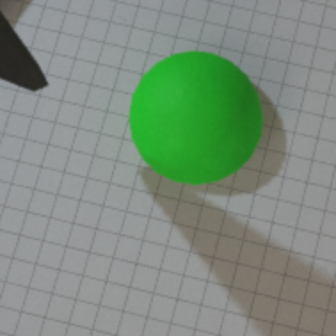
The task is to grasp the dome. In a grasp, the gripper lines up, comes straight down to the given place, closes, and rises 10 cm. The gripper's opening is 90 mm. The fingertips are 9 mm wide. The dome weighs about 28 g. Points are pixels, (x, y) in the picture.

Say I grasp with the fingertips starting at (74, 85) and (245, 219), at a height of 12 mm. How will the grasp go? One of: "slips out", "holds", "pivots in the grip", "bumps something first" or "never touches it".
slips out
